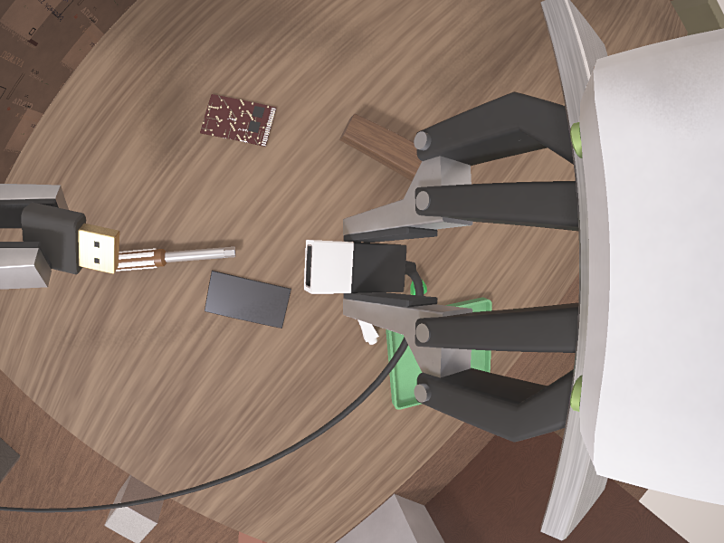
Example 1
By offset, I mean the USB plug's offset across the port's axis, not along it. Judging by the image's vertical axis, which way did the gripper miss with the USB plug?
Up

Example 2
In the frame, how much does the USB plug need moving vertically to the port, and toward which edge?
2.9 mm, toward the bottom edge

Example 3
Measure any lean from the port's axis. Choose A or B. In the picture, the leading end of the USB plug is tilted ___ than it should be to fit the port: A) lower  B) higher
A

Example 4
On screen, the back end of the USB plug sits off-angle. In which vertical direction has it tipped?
Up

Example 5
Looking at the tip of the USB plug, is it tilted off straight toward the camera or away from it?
Toward

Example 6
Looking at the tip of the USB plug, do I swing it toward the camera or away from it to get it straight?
Away

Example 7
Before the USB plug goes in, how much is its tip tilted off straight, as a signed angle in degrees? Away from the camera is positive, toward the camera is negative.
-2°

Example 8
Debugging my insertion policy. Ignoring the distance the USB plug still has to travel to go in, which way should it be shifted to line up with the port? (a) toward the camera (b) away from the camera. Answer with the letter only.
b

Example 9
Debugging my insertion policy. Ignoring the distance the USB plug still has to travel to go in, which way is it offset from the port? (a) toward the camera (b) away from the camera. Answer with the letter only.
a
